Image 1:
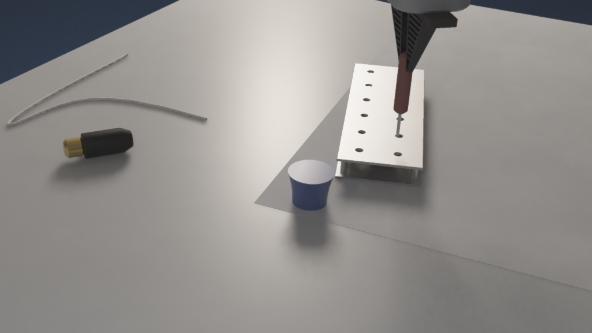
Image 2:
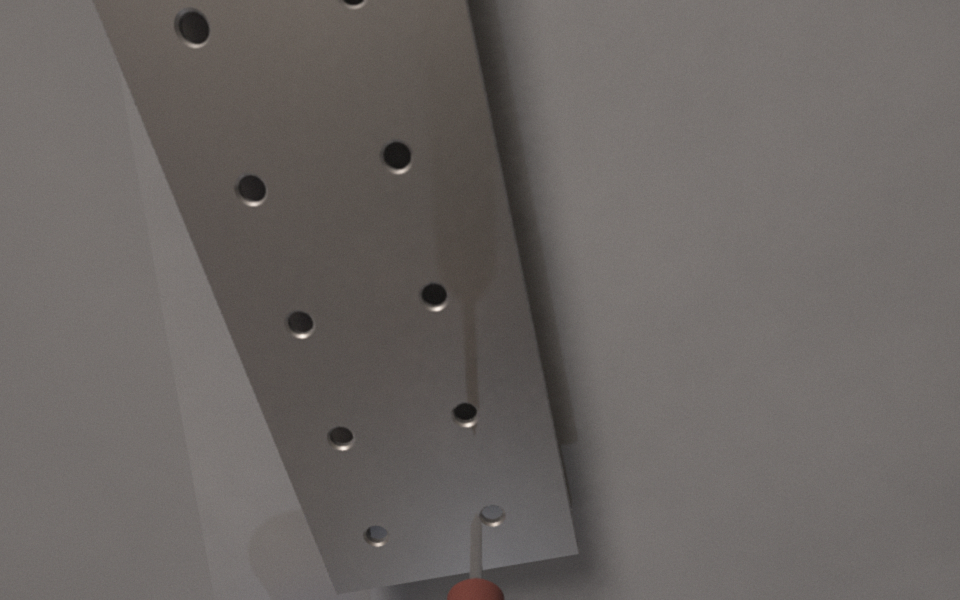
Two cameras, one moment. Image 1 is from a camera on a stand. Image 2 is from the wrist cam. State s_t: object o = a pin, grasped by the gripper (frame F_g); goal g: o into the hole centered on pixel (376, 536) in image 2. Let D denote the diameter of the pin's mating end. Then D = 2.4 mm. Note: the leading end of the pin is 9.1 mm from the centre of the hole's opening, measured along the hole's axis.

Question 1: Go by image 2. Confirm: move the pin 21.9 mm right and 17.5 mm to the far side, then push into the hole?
Not yet. That move goes the wrong way. Shift the pin 21.9 mm left and 17.5 mm to the far side. Then push it straight in.
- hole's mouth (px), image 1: [359, 150]
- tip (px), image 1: [397, 137]
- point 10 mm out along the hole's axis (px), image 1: [360, 138]
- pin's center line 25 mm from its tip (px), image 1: [400, 106]
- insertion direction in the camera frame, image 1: [-0.05, 0.86, 0.51]
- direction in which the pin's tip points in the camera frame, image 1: [-0.05, 0.86, 0.51]
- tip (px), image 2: [476, 513]
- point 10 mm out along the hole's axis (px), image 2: [369, 568]
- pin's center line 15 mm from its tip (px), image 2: [476, 567]
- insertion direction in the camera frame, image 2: [0.00, -0.37, 0.93]
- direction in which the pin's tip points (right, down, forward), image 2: [0.00, -0.37, 0.93]
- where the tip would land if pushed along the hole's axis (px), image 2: [476, 486]
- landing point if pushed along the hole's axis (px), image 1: [395, 147]
